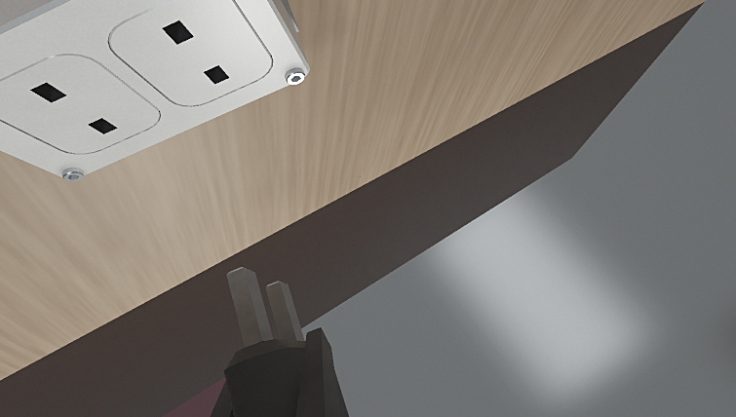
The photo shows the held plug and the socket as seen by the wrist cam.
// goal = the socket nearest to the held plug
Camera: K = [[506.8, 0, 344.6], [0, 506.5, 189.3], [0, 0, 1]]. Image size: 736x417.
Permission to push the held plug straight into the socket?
Yes. It's lined up and straight, so push it straight in.

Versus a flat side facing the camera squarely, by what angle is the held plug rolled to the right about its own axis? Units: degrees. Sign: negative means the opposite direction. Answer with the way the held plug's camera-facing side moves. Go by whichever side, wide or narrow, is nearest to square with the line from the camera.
-19

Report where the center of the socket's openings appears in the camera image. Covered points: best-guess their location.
[198, 55]

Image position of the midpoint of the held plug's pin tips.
[260, 278]

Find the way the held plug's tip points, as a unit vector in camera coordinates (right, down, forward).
[-0.32, -0.87, 0.36]

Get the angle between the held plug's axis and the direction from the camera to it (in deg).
75 degrees

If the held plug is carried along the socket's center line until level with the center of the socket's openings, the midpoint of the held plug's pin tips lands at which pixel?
[199, 56]

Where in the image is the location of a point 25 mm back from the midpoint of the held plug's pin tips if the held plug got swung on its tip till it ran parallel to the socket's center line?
[289, 385]
